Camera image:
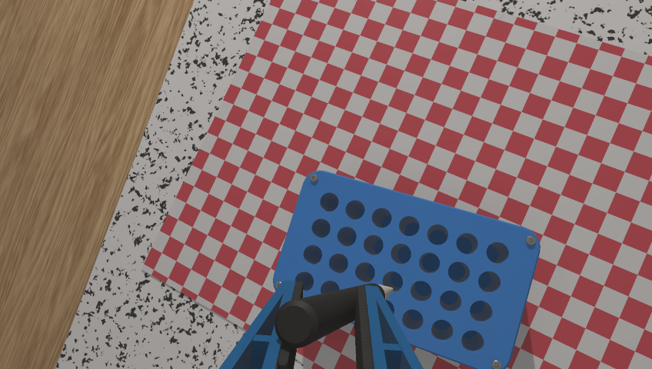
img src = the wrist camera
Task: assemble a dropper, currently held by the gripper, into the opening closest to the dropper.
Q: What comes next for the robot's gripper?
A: Tilt the dropper's back end 3° to the right, pivoting on its tip. Move the dropper 2.7 mm to the left and 1.8 mm toward the top of the picture. Then slide it straight in.
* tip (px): (391, 289)
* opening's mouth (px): (392, 281)
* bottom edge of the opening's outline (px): (392, 292)
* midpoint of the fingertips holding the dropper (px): (329, 303)
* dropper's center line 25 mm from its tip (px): (381, 293)
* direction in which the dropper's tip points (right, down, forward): [0.29, 0.16, 0.94]
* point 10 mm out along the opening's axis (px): (390, 282)
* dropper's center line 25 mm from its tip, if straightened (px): (384, 293)
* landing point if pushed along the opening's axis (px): (398, 285)
